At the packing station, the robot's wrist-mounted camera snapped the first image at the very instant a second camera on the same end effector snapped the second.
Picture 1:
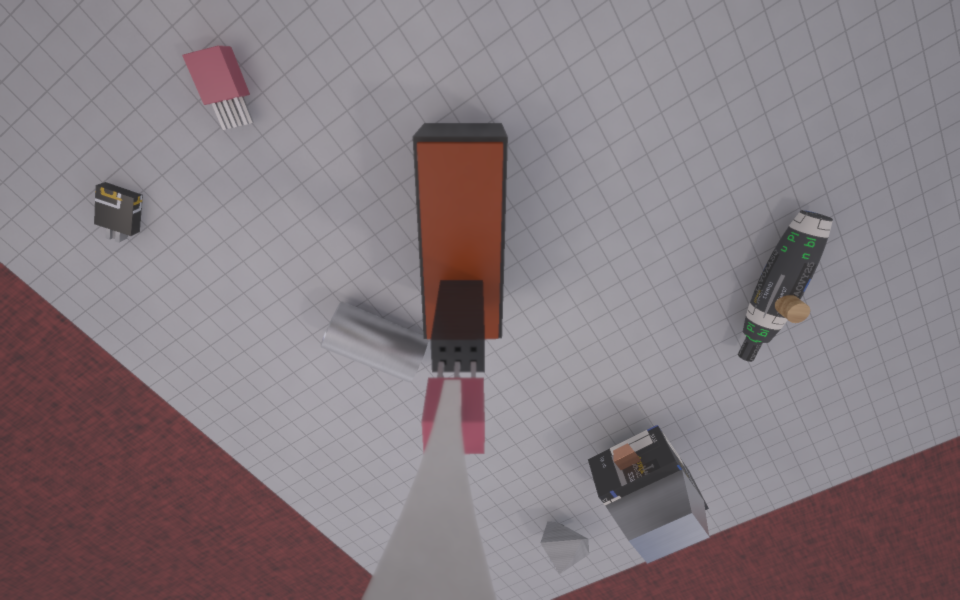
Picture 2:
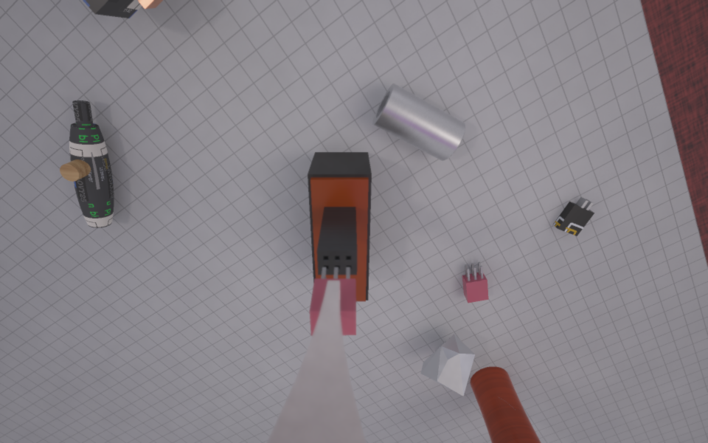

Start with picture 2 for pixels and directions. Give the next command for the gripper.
It's lined up and straight, so push it straight in.
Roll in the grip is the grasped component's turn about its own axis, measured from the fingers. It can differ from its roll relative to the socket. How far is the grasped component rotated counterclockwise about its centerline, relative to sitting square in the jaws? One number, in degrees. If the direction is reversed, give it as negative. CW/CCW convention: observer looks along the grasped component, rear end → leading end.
0
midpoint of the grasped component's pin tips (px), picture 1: (457, 370)
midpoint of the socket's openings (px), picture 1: (458, 356)
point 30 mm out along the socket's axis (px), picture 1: (454, 415)
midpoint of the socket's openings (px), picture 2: (337, 263)
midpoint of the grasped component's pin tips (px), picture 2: (336, 273)
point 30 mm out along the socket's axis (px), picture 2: (334, 306)
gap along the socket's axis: 0.0084 m
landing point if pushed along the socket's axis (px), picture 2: (337, 263)
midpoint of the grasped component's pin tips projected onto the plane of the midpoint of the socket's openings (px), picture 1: (458, 356)
